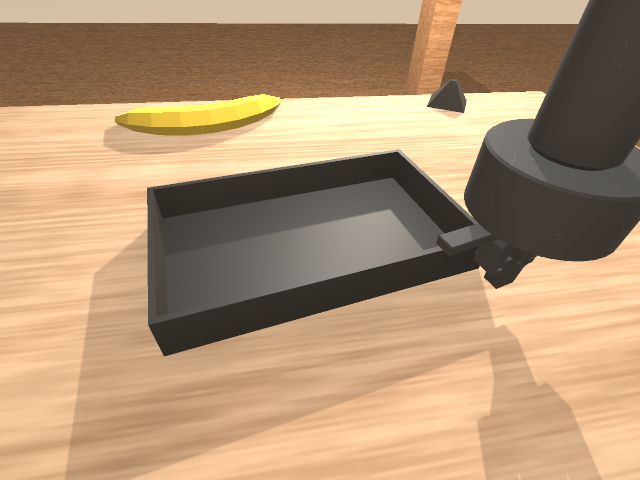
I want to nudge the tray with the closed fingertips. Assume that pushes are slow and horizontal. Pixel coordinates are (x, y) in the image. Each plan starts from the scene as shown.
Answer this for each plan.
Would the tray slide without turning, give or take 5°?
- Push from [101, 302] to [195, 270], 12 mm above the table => Yes.
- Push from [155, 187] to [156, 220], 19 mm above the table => No.
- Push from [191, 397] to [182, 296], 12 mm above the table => No.
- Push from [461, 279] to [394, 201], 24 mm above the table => No.
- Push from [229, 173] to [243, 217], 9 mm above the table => No.
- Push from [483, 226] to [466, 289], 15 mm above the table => No.
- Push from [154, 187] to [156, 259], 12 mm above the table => No.
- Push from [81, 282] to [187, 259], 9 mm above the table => Yes.
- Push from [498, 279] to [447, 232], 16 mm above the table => No.
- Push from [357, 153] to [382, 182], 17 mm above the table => No.
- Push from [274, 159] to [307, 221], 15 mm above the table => Yes.
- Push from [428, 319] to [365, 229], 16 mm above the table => No.
